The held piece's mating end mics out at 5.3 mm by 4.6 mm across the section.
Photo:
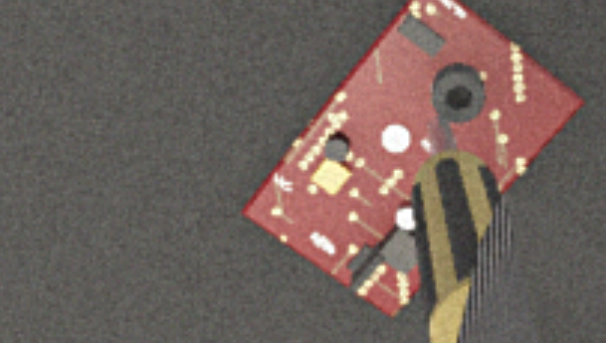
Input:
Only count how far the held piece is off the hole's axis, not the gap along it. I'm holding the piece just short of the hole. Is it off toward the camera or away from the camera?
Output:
It's off away from the camera.
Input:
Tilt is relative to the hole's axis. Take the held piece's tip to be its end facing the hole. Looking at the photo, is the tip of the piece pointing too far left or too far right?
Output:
It's pointing too far left.
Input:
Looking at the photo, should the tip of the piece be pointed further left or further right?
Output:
It should be pointed further right.
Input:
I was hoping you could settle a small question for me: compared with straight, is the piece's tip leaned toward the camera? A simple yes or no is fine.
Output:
No
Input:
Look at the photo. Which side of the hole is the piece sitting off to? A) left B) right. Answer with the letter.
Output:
A
